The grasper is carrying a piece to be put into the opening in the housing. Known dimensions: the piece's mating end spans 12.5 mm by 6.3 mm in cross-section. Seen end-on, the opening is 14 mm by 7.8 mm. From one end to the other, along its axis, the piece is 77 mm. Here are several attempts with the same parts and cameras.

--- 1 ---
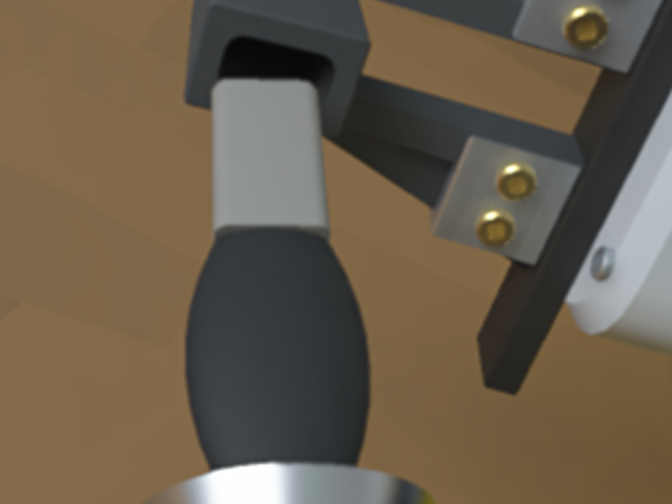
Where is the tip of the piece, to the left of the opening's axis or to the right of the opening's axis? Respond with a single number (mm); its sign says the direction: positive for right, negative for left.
-1.7

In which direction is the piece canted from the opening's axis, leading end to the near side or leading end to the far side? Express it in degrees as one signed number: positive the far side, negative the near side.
-21

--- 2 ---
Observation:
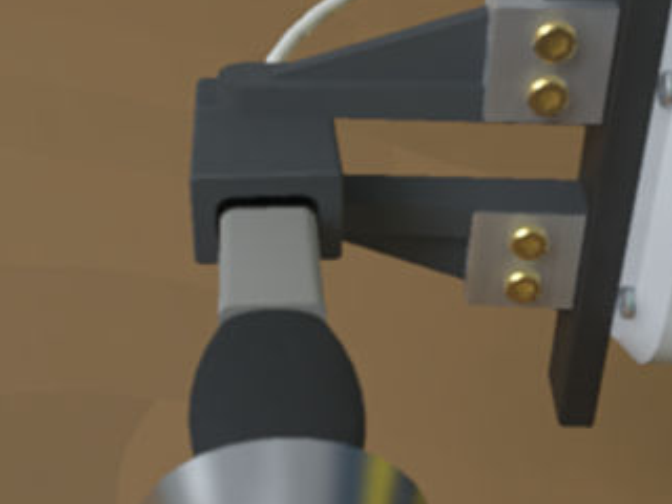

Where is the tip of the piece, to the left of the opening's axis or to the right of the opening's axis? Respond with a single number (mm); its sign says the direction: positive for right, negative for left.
0.0

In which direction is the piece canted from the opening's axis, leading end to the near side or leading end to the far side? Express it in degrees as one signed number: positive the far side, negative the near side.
0

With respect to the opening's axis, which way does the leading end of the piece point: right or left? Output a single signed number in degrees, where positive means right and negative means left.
0

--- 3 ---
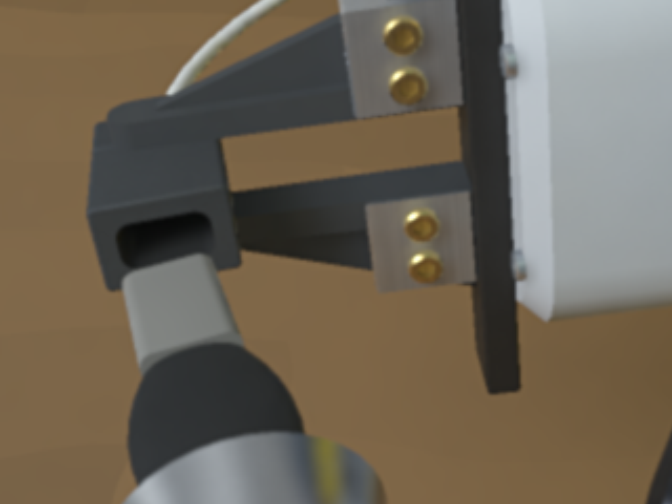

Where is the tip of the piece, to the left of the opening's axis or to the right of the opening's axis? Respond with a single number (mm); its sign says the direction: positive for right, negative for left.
0.3

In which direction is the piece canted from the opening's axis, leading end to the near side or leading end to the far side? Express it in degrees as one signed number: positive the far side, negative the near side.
4

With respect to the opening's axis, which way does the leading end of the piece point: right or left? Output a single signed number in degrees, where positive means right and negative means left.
-6

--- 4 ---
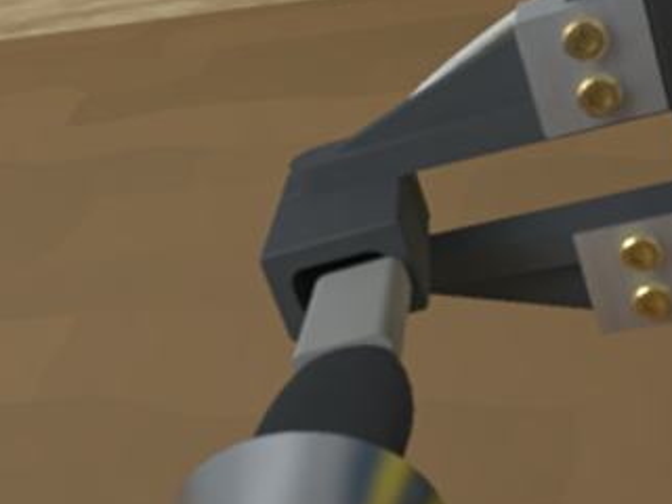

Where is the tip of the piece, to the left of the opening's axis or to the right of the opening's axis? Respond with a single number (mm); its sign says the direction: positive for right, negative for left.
2.8

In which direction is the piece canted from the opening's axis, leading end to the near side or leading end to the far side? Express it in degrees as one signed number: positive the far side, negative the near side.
0

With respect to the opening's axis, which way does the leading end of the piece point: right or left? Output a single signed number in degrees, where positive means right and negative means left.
2

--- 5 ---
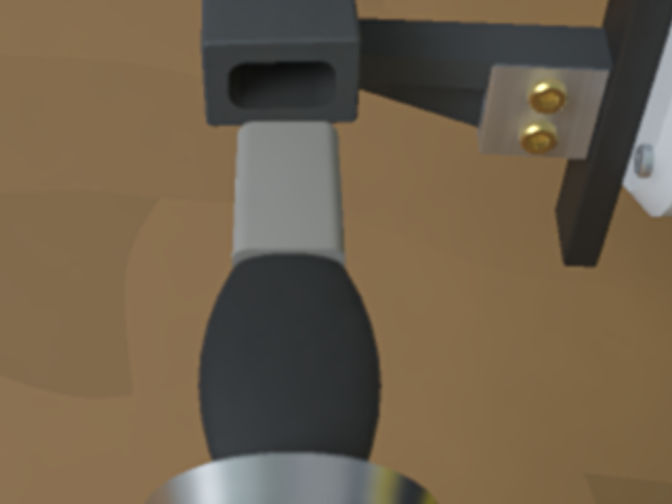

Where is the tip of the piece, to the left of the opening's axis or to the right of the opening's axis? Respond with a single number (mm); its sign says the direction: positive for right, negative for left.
0.3

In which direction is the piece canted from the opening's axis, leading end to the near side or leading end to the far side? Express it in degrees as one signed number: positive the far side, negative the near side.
0

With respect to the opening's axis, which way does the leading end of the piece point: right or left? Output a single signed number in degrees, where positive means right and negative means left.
2

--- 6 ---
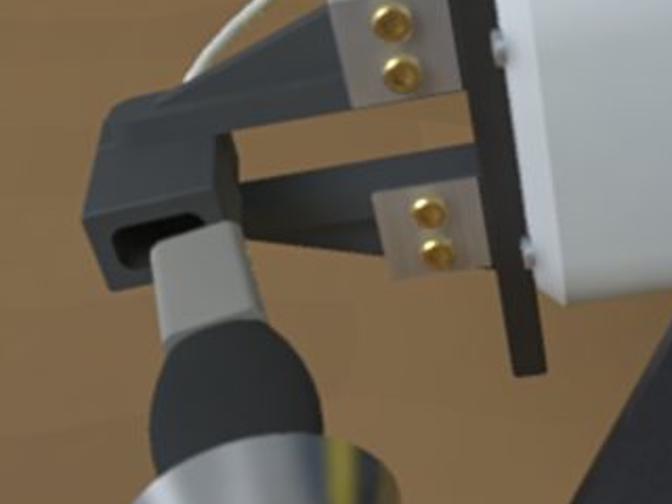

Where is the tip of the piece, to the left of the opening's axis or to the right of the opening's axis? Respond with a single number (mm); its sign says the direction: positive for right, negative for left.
5.3

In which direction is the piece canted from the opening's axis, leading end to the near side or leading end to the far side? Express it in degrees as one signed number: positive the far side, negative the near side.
4

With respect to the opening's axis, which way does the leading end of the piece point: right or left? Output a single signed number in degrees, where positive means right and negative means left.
-7

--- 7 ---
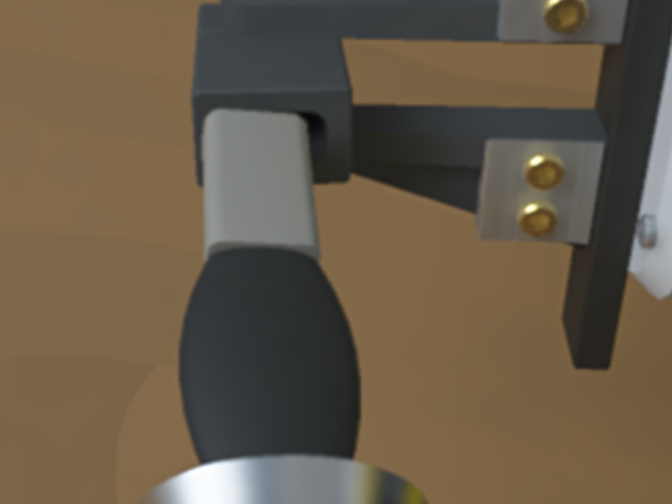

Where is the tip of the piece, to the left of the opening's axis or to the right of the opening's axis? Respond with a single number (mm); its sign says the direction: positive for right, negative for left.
-2.3

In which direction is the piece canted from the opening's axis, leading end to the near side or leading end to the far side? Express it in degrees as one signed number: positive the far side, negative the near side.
-16

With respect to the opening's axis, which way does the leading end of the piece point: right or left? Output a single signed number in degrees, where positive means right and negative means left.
-1

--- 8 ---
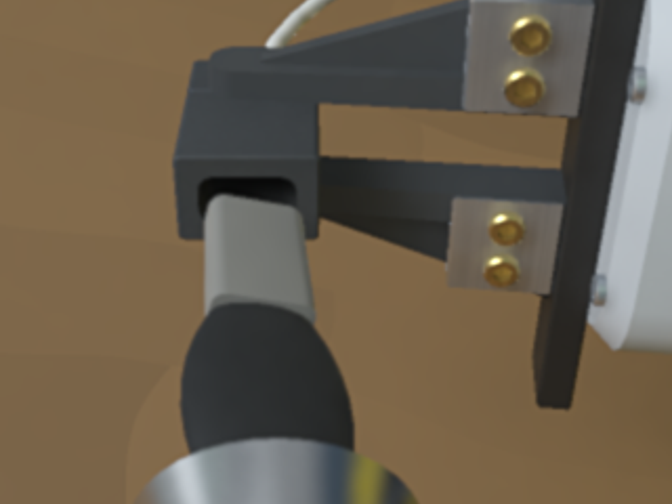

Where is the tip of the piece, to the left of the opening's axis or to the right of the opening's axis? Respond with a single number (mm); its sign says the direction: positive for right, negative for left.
1.0

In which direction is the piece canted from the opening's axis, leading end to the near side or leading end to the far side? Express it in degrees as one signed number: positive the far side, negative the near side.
1

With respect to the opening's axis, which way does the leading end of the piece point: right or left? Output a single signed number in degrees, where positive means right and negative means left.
-5
